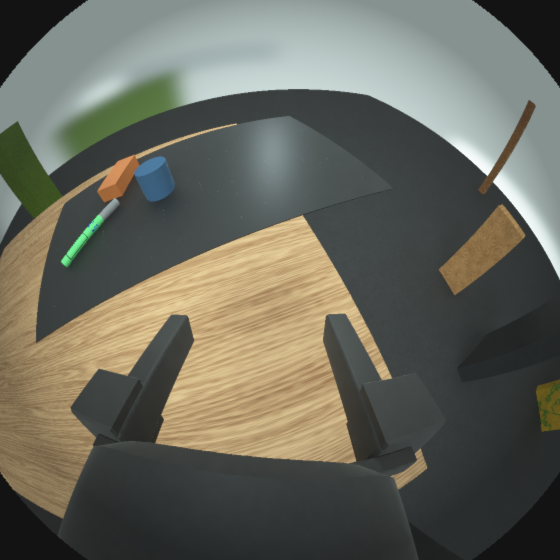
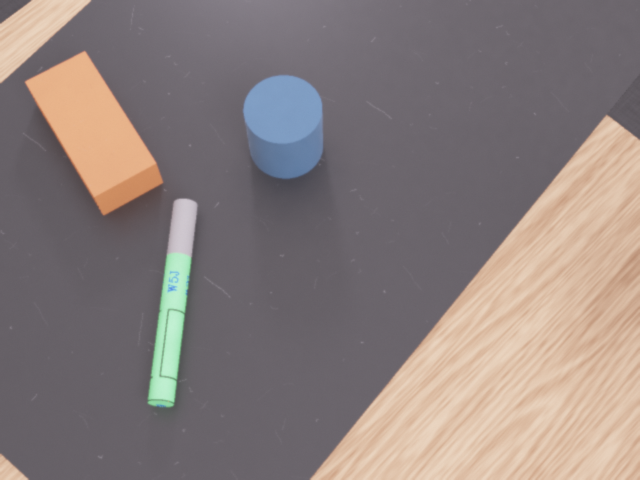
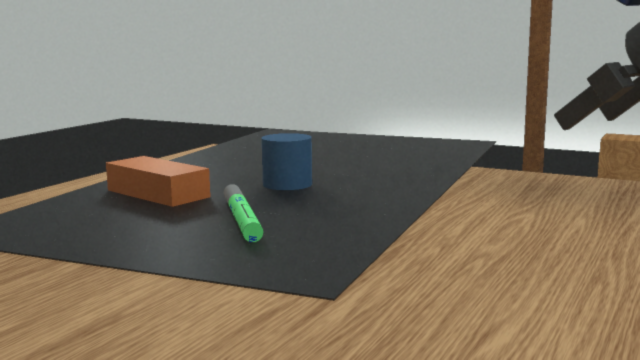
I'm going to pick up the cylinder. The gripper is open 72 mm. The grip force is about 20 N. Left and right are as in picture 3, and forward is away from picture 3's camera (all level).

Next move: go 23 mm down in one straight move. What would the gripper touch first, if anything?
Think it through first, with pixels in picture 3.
Path of the gripper's tip: (583, 118) to (582, 142)
Height above the table: 76 mm to 53 mm
Nothing is in the way.
Answer: Nothing
